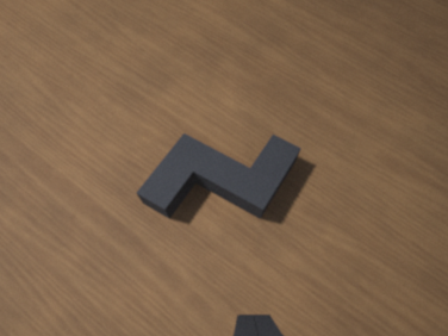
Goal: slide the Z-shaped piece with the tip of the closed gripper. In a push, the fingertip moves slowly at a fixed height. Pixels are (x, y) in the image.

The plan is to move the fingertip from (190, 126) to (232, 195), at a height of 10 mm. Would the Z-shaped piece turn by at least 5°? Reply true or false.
true
